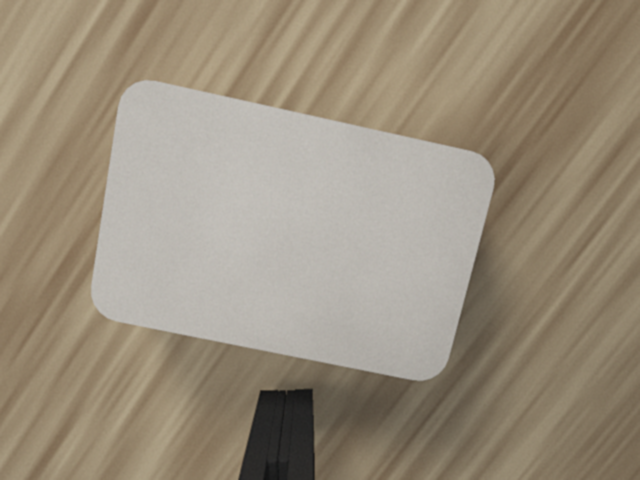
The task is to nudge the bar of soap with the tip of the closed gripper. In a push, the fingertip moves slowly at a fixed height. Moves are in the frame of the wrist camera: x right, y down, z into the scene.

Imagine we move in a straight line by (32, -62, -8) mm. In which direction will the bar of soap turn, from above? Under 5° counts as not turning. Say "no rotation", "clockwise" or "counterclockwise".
counterclockwise
